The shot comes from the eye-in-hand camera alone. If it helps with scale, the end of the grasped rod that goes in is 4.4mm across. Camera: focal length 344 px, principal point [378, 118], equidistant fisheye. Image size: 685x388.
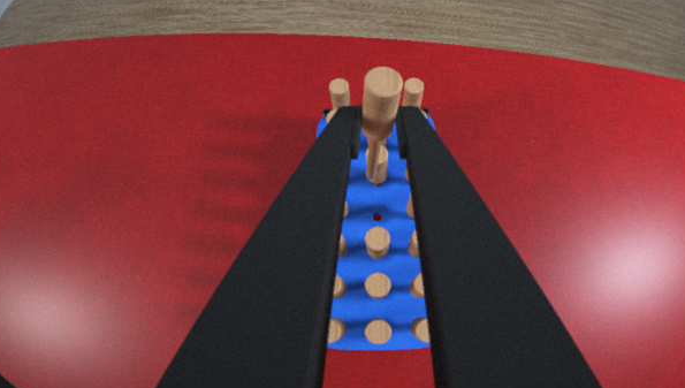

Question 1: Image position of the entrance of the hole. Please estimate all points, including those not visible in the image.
[377, 216]
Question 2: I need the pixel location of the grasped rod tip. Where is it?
[370, 174]
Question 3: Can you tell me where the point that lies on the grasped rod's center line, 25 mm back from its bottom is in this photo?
[374, 150]
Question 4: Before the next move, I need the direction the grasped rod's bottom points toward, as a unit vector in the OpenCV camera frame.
[-0.07, 0.52, 0.85]
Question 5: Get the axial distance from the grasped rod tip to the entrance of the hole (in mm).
42.5
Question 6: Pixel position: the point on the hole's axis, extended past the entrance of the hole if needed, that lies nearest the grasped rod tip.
[377, 190]
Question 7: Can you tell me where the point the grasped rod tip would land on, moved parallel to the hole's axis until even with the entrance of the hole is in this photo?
[372, 203]
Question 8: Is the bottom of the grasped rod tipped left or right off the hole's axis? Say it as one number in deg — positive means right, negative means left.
-4
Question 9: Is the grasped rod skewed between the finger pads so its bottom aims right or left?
left
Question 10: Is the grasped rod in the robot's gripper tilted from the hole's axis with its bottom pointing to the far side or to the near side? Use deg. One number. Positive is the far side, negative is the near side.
0
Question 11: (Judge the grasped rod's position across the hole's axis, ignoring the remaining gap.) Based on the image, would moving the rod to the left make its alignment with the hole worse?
Yes
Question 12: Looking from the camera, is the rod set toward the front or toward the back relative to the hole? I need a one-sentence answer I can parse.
It is set toward the back.
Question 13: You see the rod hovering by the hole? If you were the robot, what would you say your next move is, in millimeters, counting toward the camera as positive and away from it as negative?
+7.6 mm
